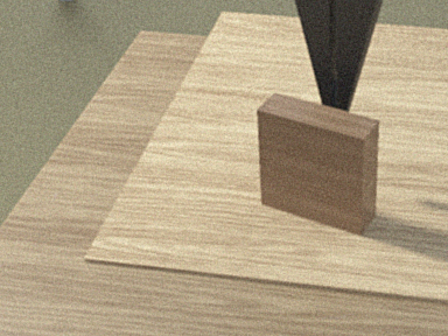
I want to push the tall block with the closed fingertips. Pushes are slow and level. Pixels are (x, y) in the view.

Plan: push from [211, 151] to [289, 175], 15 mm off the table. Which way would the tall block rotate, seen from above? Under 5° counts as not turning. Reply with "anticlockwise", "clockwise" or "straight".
straight
